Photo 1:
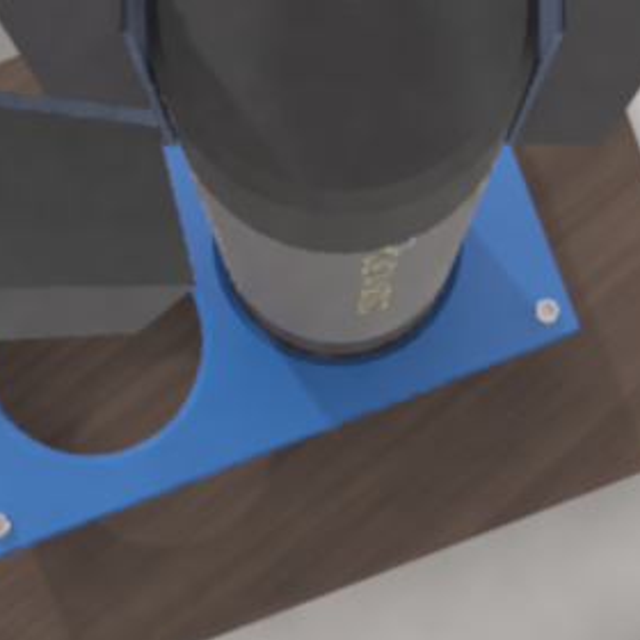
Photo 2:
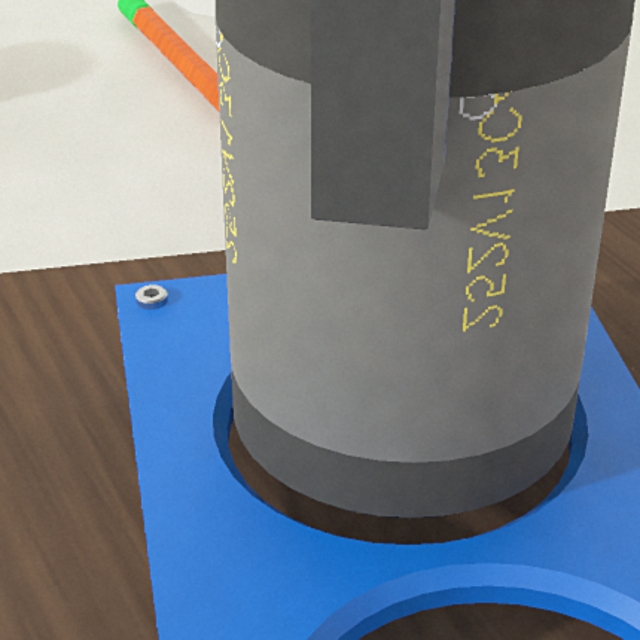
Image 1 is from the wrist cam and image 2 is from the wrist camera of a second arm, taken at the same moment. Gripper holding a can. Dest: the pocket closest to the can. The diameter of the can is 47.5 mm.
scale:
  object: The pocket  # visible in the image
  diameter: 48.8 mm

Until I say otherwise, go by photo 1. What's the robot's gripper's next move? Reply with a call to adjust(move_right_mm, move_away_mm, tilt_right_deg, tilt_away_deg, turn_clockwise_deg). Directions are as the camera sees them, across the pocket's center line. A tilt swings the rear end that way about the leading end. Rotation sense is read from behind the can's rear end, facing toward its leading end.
adjust(-0.2, 0.3, 0, 0, 0)
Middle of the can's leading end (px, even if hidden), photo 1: (338, 241)
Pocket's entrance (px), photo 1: (337, 240)
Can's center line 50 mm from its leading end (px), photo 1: (340, 117)
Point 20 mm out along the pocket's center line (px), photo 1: (337, 200)
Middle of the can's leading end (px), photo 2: (400, 413)
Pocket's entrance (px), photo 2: (398, 415)
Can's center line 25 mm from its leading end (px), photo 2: (408, 264)
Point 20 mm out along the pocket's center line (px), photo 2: (403, 298)
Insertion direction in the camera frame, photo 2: [0.03, 0.77, 0.63]
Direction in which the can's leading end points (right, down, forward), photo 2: [0.03, 0.78, 0.63]
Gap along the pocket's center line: 0.02 cm
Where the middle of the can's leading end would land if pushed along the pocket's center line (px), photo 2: (400, 415)
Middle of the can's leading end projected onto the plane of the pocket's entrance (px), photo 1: (338, 242)
